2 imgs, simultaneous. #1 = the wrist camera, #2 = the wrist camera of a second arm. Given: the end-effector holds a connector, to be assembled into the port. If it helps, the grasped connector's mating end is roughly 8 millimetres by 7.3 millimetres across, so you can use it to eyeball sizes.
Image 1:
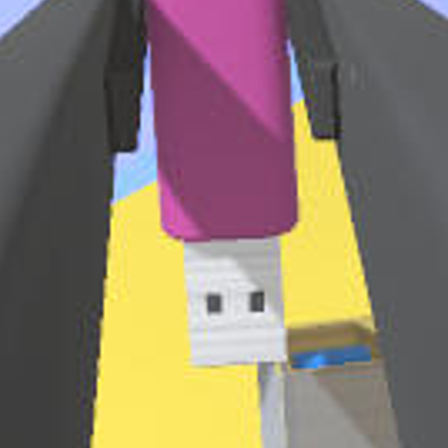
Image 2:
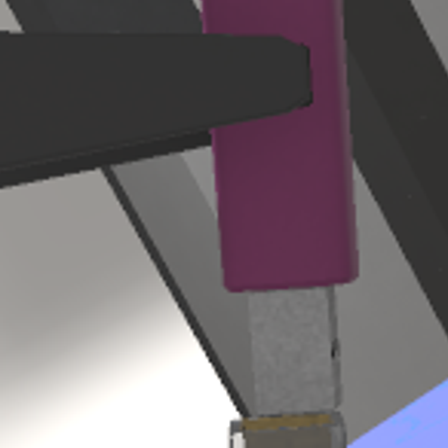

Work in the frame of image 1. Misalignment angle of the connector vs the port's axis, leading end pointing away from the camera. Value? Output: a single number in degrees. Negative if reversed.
0
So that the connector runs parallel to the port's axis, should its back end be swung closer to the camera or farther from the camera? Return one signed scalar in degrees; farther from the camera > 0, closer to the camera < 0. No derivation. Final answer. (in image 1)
0
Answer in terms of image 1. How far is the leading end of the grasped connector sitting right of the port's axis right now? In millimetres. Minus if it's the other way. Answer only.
-8
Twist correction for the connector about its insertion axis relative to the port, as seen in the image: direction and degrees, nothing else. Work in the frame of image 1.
counterclockwise 10°
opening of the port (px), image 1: (331, 345)
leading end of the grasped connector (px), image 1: (238, 347)
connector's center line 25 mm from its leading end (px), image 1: (220, 68)
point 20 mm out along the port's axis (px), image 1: (318, 122)
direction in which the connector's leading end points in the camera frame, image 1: [0.07, 0.98, 0.17]
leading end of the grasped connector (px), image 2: (301, 410)
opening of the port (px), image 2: (286, 422)
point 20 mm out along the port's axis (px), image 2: (269, 203)
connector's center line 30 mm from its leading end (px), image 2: (278, 94)
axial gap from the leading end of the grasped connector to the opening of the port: 0 mm
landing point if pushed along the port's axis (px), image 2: (301, 411)
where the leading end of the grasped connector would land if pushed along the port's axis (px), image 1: (238, 349)
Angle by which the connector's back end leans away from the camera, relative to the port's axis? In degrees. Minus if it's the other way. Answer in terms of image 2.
0
